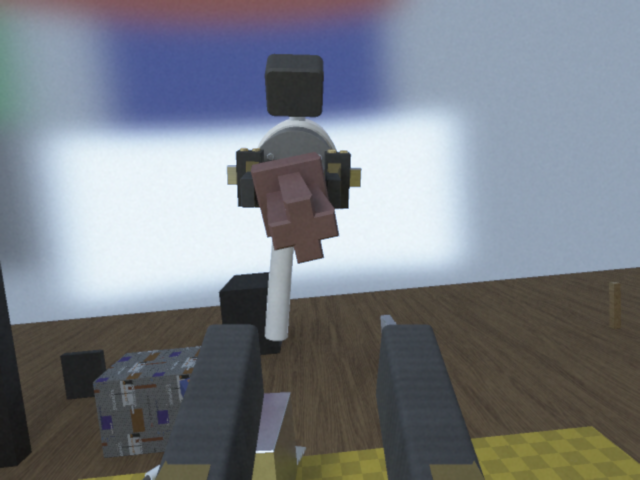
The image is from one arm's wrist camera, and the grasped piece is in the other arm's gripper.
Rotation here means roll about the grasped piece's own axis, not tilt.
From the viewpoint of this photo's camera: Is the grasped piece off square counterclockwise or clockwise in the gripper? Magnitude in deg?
12 degrees counterclockwise

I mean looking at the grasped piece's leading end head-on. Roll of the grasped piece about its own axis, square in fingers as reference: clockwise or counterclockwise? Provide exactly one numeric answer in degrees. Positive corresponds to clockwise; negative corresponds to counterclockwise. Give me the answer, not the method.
-12

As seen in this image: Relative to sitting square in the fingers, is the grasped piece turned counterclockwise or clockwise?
Counterclockwise

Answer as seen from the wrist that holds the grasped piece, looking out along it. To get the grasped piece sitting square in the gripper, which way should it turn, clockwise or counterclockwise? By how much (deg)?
12 degrees counterclockwise
